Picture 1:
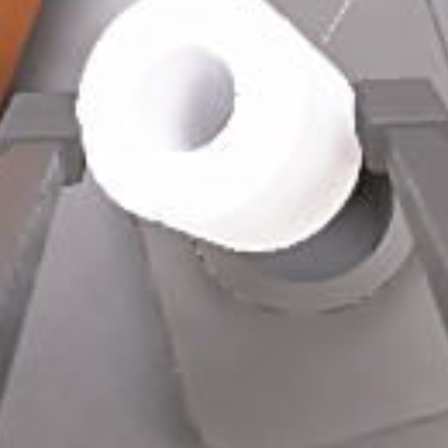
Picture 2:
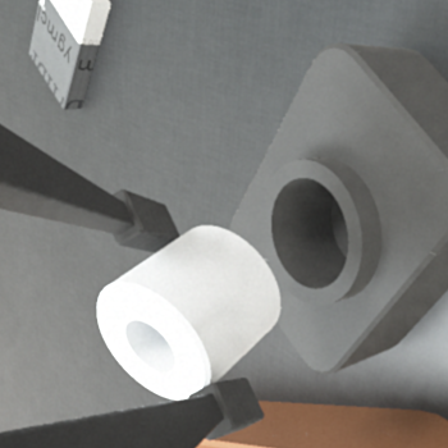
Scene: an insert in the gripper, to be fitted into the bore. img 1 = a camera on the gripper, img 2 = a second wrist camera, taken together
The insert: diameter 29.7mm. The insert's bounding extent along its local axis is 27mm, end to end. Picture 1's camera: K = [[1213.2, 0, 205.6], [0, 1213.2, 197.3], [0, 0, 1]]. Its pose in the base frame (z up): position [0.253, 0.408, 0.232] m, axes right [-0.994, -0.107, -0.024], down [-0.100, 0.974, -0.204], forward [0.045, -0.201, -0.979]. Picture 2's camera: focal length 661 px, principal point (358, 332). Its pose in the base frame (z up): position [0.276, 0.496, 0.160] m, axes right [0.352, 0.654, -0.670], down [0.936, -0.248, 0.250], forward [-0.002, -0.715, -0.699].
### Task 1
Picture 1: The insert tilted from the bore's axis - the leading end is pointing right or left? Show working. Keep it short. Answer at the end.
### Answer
Leading end at (260, 145)
20 mm back along its center line: (206, 112)
If it were straight, that would be at (263, 105)
The difference has a component of 56.8 px left
At about 8.05 px/mm, that's 56.8 / 8.05 = 7.1 mm
Its back end leans asin(7.1 / 20) = 21° that way, so its leading end points right
Answer: Right
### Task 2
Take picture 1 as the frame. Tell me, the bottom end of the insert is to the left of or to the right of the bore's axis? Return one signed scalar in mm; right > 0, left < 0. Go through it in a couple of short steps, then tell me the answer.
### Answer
Leading end at (260, 145), bore at (303, 192)
Gap along the axis ≈ 30.5 mm
Pushed straight in, it lands at (256, 191)
Its miss has a component of 47.3 px left
Scale that way ≈ 6.09 px/mm
Offset = 47.3 / 6.09 = 7.8 mm
Answer: -7.8
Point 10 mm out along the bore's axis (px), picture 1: (307, 179)
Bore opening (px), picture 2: (307, 234)
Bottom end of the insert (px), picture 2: (227, 282)
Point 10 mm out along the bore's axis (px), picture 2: (279, 240)
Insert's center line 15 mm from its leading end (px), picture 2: (186, 316)
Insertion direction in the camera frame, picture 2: [0.67, -0.25, 0.70]
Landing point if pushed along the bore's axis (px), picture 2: (319, 260)
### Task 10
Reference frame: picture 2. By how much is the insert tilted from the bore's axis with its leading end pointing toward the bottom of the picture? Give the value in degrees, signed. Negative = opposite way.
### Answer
-19
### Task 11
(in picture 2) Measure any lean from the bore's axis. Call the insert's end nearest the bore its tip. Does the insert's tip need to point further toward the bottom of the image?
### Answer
Yes
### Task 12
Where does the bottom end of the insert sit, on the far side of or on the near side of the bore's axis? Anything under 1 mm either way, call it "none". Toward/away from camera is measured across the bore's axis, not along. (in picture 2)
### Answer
Near side
